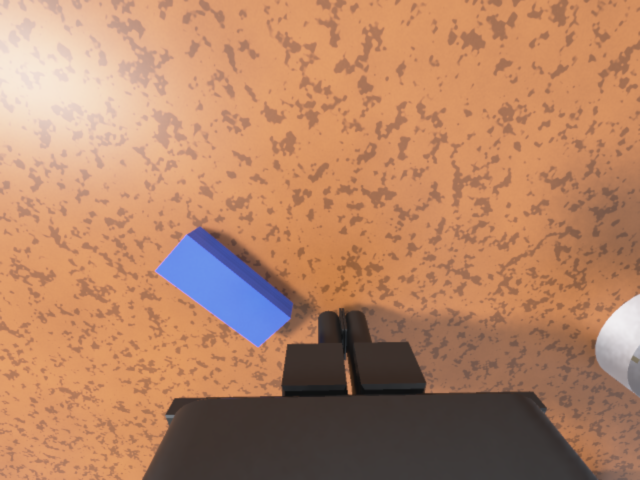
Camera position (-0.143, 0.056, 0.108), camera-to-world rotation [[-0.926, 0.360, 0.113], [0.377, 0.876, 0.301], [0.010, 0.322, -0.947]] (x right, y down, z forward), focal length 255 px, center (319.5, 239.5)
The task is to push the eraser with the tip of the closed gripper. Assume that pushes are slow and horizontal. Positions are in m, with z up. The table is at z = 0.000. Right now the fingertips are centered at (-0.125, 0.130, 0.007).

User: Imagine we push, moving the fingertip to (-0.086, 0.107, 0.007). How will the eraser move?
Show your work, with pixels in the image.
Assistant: The push goes from (341, 322) to (244, 311).
In the image, it goes mostly left.
The center of mass is at (229, 288).
The push's line passes below the center of mass.
Pushing left, below the center of mass, turns it clockwise.
Answer: It slides, and turns clockwise by about 20° (seen from above).
